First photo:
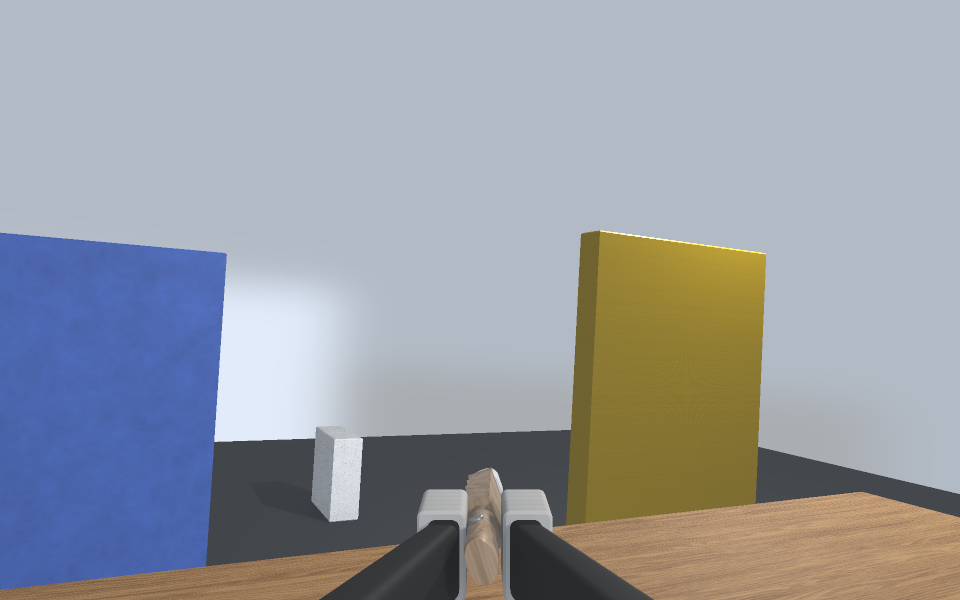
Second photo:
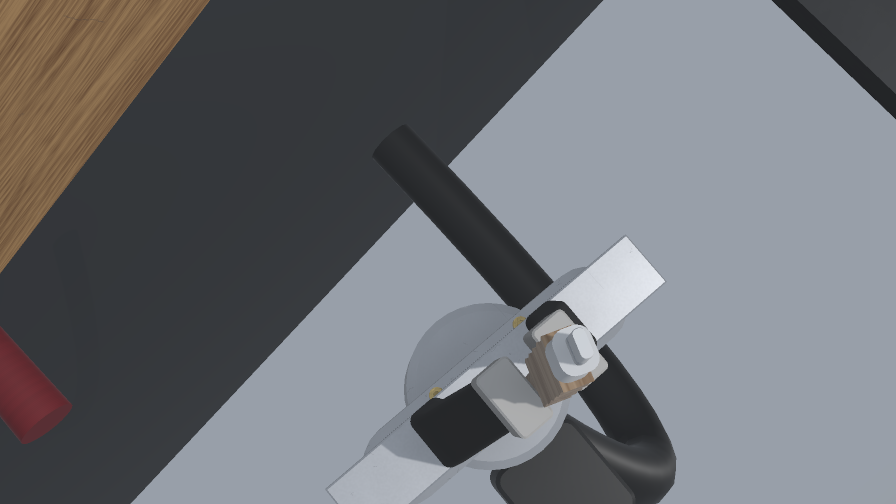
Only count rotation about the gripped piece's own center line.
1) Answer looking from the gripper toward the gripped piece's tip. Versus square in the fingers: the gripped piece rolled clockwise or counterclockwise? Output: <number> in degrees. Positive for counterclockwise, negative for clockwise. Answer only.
19.3

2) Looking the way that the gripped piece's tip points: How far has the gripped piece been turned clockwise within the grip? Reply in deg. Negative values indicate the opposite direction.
-19.3
